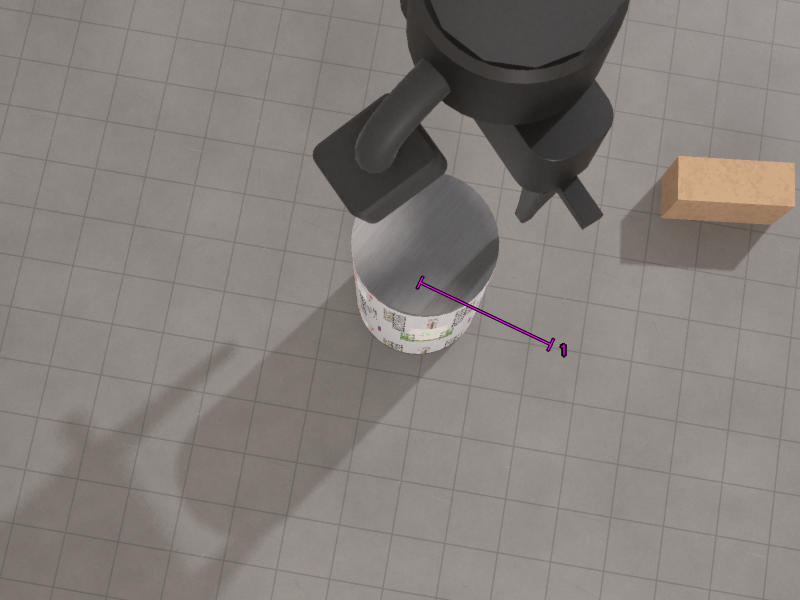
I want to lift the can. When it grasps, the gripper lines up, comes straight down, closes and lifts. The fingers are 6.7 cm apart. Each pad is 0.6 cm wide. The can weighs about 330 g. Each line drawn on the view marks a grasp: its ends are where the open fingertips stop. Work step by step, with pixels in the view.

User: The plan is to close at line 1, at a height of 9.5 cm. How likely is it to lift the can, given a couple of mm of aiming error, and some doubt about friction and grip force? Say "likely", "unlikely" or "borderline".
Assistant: Open fingertips: [420, 282] and [550, 344]
Way in: a finger hits the can at [417, 273].
Answer: unlikely
